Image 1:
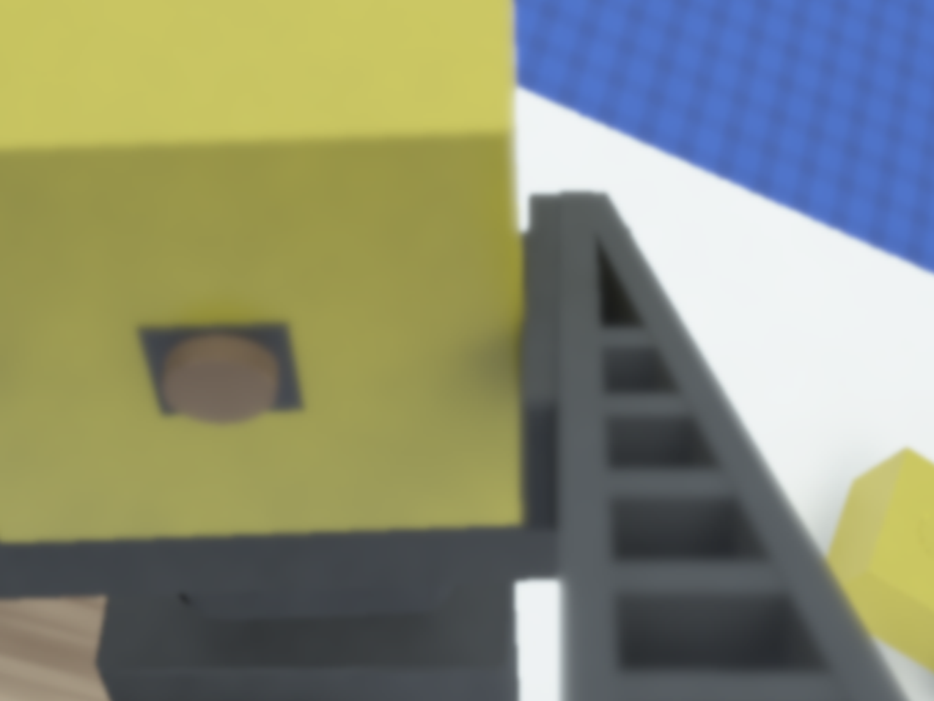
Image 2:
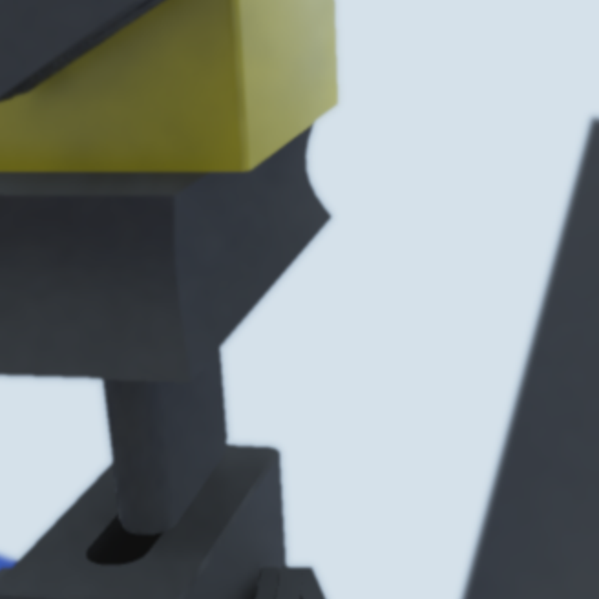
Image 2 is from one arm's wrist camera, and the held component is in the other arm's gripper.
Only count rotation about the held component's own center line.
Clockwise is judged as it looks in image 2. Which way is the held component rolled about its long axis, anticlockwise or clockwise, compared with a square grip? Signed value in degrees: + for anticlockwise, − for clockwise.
2
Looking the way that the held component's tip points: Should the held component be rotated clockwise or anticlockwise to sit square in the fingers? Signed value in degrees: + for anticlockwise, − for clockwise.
-2
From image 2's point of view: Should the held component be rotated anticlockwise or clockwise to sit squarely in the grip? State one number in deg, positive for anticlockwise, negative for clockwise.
-2
